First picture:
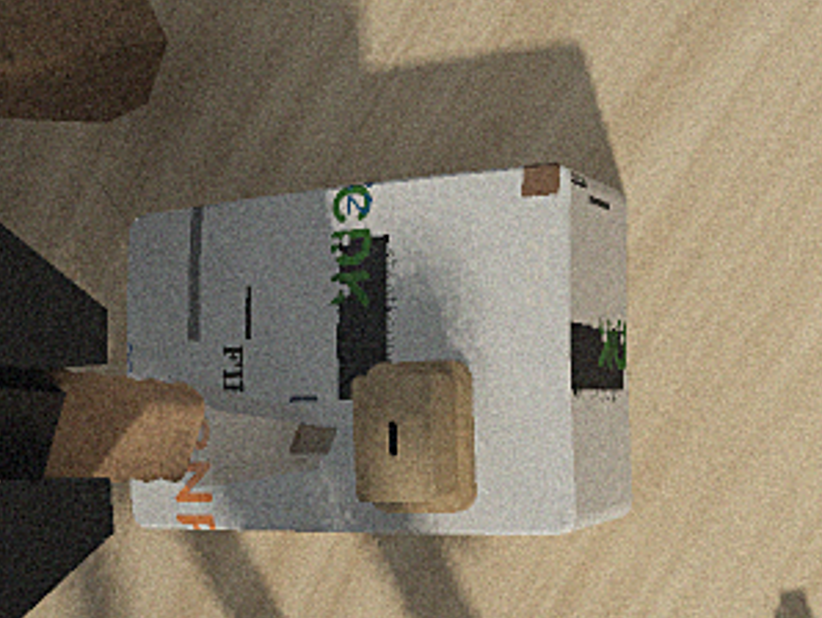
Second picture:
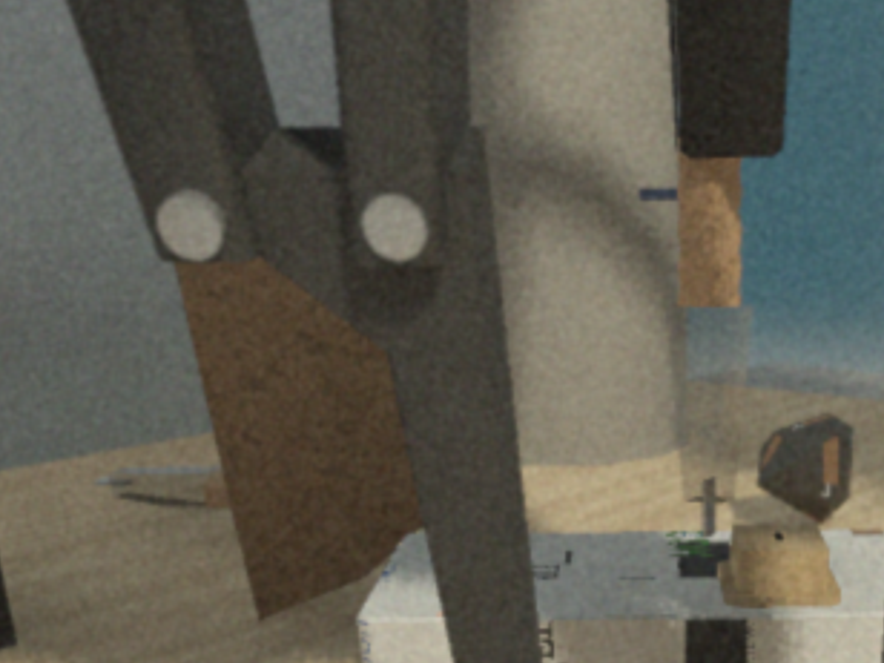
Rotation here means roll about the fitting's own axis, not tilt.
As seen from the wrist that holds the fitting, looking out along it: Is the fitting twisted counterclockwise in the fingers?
no
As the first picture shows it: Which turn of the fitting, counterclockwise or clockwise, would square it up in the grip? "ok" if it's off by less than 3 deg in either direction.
counterclockwise
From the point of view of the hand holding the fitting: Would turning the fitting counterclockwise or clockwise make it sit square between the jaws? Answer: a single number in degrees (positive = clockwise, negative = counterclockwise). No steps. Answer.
-25.8
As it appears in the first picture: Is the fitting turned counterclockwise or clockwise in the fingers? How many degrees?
clockwise, 25.8 deg
